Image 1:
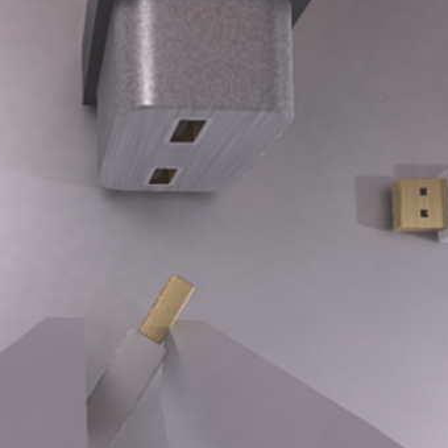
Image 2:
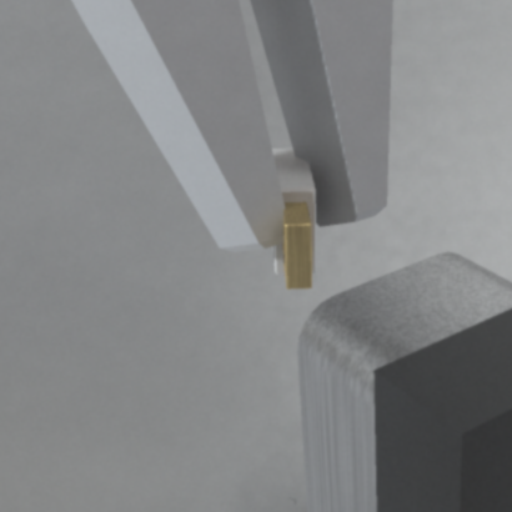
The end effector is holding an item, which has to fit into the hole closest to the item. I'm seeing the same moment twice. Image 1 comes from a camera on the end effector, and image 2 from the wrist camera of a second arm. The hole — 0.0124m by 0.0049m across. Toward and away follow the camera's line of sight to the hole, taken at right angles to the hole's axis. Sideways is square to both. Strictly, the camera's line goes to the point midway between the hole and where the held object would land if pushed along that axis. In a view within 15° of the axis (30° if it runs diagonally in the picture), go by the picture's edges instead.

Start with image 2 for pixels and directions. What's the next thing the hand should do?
Swing the item's tail end 16° down in the image and 27° closer to the camera, pivoting on its tip. Turn it 4° clockwise, as seen from its tail end. Shift the item 2 mm down in the image and 1 mm closer to the camera. Then push it straight in.
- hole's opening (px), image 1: x=187, y=131
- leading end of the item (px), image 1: x=181, y=282
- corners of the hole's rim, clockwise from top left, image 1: x=180, y=119, x=207, y=119, x=193, y=142, x=168, y=142
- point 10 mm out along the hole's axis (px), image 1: x=187, y=184
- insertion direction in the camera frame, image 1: [-0.01, -1.00, 0.07]
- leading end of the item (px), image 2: x=298, y=257
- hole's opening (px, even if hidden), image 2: x=397, y=333
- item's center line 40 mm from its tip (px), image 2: x=287, y=186
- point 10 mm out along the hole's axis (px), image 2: x=356, y=306
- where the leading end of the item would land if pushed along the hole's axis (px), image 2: x=405, y=325
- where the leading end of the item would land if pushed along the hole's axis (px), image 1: x=179, y=130

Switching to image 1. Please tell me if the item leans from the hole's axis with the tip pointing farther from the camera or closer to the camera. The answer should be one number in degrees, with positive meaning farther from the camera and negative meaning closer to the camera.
-1
